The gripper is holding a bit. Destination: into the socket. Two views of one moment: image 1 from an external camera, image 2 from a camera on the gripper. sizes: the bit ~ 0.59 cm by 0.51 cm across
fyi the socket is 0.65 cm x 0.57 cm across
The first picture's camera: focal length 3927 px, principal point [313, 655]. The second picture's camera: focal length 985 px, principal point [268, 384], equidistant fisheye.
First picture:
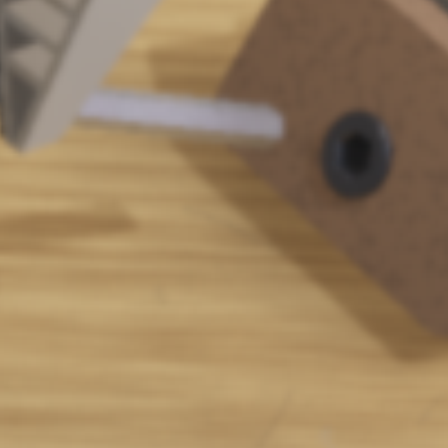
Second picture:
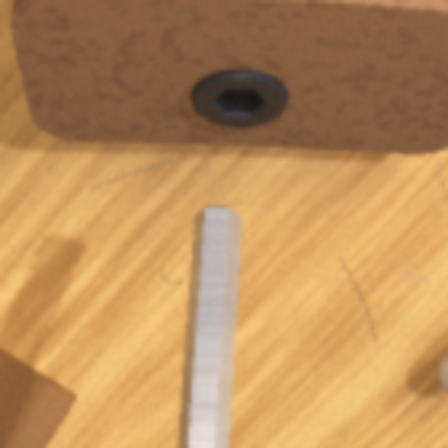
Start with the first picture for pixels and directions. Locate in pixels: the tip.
[270, 127]
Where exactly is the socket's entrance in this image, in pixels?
[353, 154]
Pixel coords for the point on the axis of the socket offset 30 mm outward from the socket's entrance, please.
[218, 133]
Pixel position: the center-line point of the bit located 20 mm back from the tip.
[169, 116]
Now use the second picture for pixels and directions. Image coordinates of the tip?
[218, 213]
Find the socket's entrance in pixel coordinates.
[239, 103]
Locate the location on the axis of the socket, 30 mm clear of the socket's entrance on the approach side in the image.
[236, 314]
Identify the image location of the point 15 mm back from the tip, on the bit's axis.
[210, 329]
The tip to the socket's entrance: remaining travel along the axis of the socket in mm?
17.1 mm
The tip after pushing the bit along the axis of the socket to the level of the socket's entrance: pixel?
[221, 98]
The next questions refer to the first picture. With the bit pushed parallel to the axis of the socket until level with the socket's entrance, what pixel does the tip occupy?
[346, 139]
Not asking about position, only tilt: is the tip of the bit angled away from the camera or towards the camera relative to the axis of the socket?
towards
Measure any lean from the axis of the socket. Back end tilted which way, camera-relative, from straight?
Away from the camera.
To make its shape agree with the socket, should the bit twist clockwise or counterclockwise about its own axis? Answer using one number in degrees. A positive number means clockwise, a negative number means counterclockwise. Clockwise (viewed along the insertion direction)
5
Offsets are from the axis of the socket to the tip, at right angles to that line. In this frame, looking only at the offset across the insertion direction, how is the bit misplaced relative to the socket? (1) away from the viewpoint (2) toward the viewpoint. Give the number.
1
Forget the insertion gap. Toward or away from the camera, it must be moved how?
Toward the camera
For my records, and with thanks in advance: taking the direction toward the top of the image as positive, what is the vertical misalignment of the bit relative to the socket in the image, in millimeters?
+2.0 mm
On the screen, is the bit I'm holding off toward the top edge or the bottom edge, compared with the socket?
top
